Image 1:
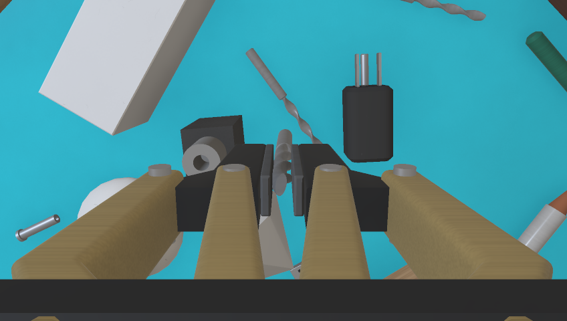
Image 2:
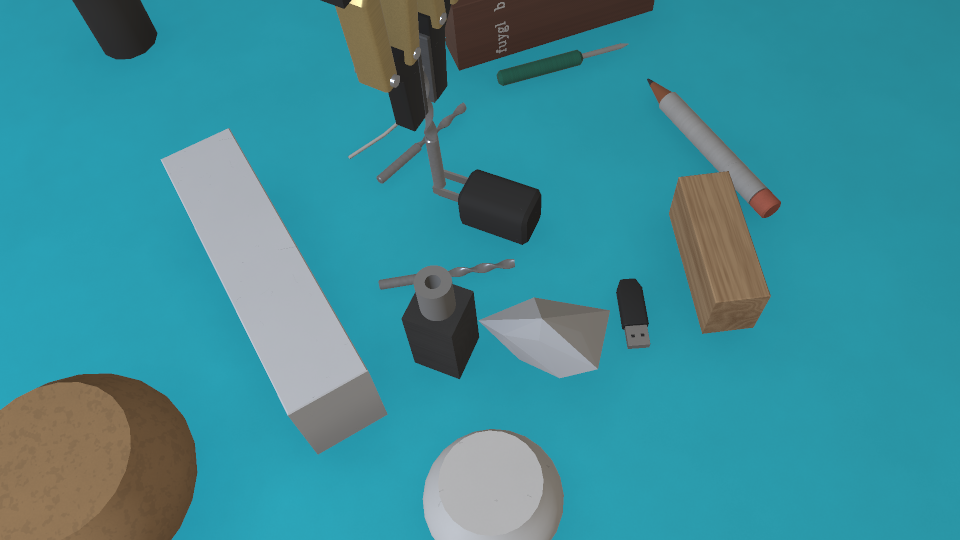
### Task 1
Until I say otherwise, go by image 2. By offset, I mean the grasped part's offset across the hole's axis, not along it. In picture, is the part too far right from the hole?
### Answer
Yes

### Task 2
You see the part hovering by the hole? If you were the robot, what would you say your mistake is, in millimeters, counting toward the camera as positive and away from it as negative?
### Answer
-40.9 mm

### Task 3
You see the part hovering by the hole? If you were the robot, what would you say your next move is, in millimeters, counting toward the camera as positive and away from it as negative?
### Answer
+40.9 mm
